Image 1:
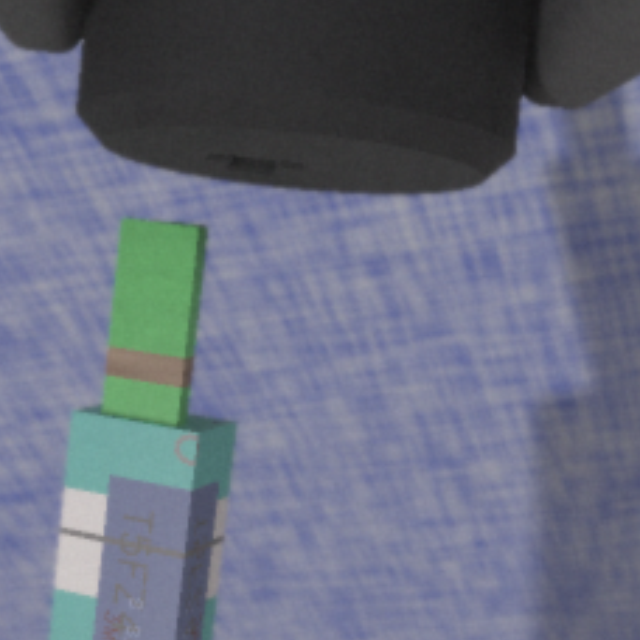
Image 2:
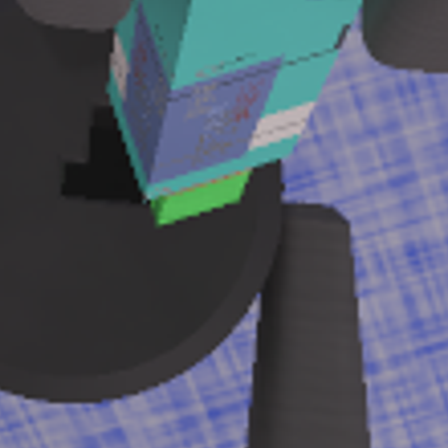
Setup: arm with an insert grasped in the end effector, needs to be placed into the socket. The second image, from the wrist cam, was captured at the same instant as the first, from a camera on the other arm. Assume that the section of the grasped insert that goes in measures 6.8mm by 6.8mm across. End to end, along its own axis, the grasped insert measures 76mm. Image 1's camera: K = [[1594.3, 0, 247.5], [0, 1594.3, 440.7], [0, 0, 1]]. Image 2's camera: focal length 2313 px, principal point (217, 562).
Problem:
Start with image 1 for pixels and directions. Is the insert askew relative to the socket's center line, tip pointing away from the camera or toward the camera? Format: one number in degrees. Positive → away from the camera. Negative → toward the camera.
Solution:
-8
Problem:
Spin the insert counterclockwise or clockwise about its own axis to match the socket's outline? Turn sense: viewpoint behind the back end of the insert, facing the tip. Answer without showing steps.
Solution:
clockwise
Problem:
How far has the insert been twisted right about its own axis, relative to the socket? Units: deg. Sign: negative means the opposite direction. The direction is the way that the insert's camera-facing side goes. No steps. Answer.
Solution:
-23
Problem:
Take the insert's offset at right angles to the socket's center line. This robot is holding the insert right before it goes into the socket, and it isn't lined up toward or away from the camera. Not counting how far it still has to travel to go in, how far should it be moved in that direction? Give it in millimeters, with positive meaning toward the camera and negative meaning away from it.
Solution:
-1.8 mm
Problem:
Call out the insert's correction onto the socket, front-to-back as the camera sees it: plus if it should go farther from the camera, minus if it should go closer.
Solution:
+1.8 mm
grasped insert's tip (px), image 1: (176, 223)
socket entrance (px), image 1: (254, 165)
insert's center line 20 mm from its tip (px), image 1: (150, 464)
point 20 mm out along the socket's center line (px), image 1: (230, 408)
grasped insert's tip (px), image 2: (184, 174)
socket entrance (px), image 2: (111, 153)
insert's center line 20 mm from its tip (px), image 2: (203, 108)
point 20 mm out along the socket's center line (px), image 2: (115, 124)
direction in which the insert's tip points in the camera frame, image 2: [-0.08, 0.07, 0.99]
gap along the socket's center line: 5.5 mm
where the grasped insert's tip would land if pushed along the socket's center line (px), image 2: (181, 180)
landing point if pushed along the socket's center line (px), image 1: (183, 155)
